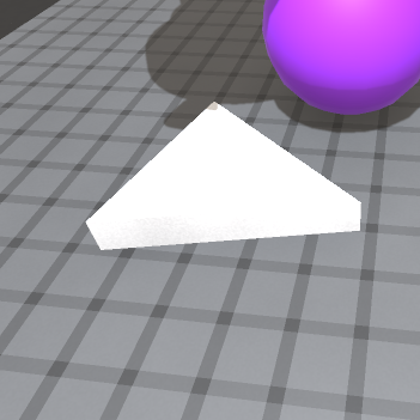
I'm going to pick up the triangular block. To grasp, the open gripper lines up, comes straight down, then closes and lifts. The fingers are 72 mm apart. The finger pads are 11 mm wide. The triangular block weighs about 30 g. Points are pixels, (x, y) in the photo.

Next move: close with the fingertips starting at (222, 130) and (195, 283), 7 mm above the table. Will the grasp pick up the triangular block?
No.
